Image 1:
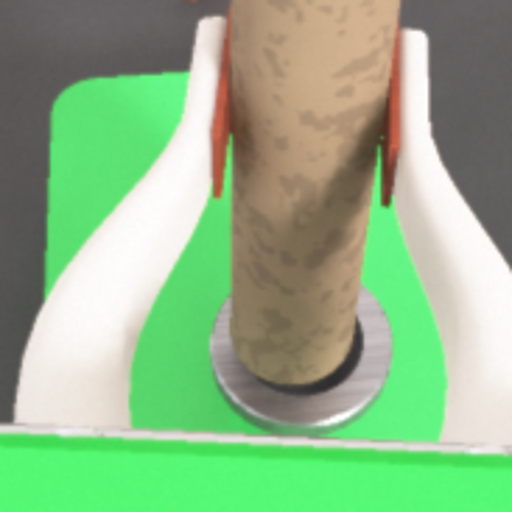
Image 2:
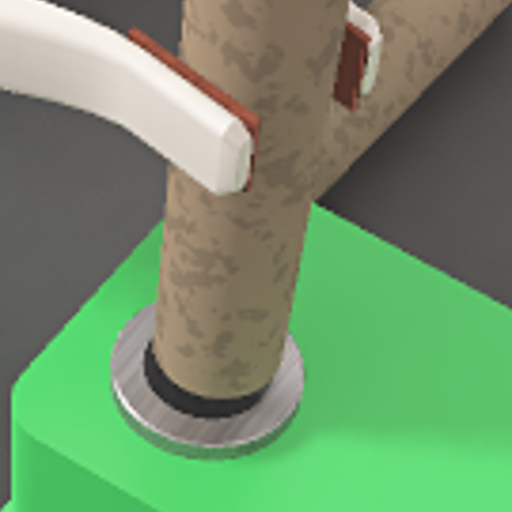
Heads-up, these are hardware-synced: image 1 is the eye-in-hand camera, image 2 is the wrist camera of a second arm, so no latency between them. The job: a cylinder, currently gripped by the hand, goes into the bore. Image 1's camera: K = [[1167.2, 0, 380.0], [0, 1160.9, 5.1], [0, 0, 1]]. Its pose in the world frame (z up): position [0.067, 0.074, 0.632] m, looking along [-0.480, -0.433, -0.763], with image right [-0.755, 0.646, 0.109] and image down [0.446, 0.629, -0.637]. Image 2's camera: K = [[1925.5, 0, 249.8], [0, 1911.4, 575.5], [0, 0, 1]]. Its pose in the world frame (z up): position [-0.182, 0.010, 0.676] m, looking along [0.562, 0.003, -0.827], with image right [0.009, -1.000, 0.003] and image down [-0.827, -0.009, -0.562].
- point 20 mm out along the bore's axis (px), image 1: (308, 270)
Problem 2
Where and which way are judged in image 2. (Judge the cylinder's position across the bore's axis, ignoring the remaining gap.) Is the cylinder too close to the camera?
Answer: No.
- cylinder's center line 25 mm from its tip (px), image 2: (232, 242)
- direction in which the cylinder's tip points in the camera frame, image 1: [-0.09, 0.72, 0.69]
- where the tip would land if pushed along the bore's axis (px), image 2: (216, 359)
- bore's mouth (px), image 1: (302, 339)
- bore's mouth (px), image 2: (208, 365)
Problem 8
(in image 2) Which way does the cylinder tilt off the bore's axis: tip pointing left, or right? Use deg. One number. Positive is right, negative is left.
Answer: 0
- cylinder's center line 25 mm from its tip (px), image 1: (298, 241)
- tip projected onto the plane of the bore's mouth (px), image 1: (291, 338)
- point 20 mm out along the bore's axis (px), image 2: (219, 282)
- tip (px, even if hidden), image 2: (217, 350)
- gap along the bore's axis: 2.3 mm
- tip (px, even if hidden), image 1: (291, 331)
